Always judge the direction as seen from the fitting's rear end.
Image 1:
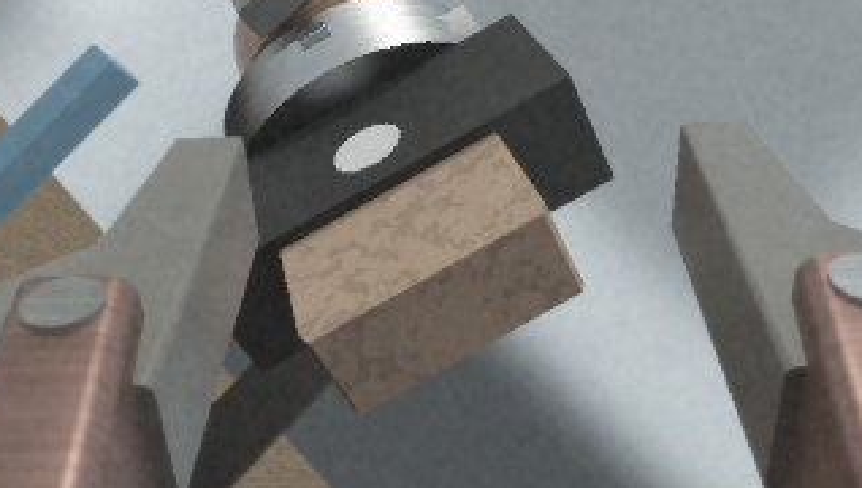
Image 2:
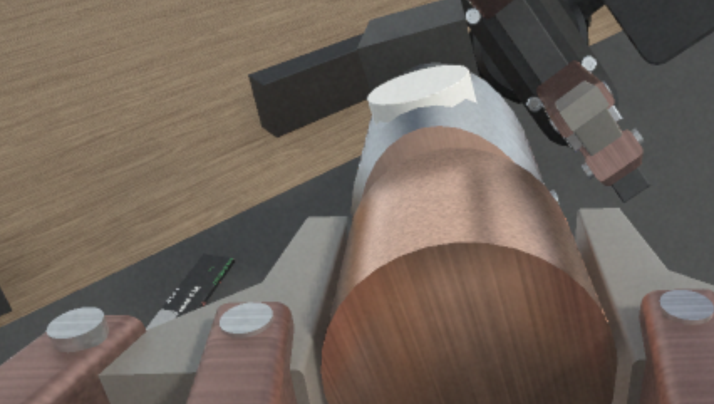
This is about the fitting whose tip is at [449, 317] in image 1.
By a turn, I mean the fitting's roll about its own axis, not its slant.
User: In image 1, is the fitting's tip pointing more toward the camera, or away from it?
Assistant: Toward
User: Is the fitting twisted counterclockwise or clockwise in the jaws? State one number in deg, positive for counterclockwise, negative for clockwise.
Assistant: 13
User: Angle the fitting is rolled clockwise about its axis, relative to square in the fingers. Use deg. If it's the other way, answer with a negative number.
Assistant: -13
